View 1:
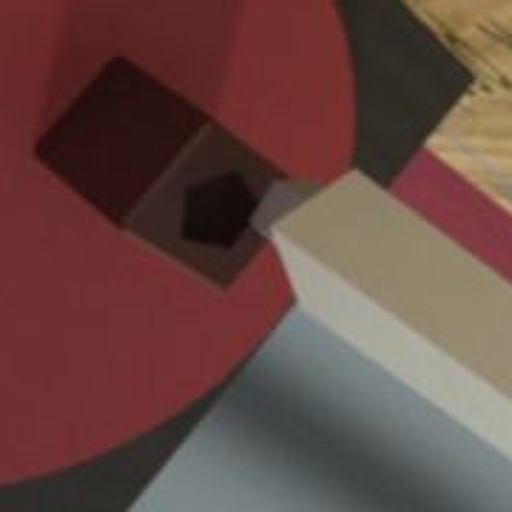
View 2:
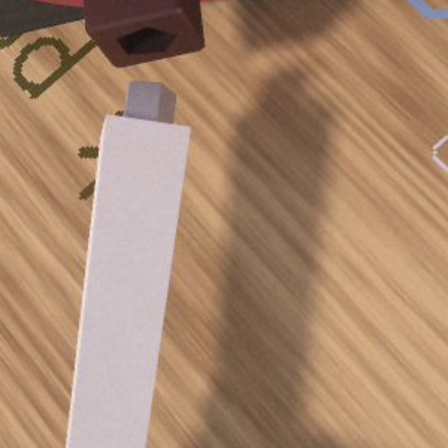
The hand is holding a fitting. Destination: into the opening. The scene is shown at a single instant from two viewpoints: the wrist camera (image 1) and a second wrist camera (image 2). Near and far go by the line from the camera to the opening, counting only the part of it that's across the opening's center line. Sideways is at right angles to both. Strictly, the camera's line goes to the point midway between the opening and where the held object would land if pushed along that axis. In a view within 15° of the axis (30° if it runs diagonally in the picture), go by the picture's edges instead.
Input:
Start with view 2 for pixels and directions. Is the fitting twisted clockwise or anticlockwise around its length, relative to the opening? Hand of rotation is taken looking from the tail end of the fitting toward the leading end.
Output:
clockwise
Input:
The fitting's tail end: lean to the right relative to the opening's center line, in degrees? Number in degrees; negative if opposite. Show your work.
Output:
Leading end at (149, 89)
30 mm back along its center line: (115, 364)
If it were straight, that would be at (175, 362)
The difference has a component of 60.4 px to the left
At about 10.04 px/mm, that's 60.4 / 10.04 = 6.0 mm
Its tail end leans asin(6.0 / 30) = 12° that way, so its leading end points to the right
Answer: -12
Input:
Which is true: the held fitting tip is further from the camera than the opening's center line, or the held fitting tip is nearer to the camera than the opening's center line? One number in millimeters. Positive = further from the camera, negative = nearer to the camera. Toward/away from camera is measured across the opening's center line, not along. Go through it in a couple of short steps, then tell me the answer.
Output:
View 2: leading end at (149, 89), opening at (146, 41)
View 1: leading end at (283, 207), opening at (220, 211)
Let g be the gap along the axis, d the offset away from view 2's camera, and s the offset to the right in view 2
s ≈ -0.1 mm
In view 2 it looks 5.2 mm out along the axis: 0.89 g + 0.46 d = 5.2
In view 1 it looks -3.0 mm across the axis (down is positive): -0.98 d - 0.21 s = -3.0
Solving: g = 4.2 mm, d = 3.1 mm
Answer: 3.1
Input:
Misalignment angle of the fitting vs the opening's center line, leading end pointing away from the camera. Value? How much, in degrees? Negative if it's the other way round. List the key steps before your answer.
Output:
If it were straight, the fitting would be seen about 65° from end-on
It's seen about 68° from end-on
Its tail end leans 68 - 65 = 3° further from the camera, so its leading end points nearer to the camera
Answer: -3
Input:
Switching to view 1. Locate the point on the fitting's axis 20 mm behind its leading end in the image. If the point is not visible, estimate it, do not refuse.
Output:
(473, 345)
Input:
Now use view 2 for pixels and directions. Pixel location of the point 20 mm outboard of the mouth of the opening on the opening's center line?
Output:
(162, 216)
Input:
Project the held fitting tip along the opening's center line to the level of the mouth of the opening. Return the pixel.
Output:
(146, 54)
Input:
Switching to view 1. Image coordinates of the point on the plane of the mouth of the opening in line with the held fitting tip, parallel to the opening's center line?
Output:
(254, 186)
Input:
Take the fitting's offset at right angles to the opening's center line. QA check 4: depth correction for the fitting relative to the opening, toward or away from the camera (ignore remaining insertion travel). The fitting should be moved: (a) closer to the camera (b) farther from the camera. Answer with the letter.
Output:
a
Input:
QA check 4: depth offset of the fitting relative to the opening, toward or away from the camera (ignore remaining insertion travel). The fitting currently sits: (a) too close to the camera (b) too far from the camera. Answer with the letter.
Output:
b
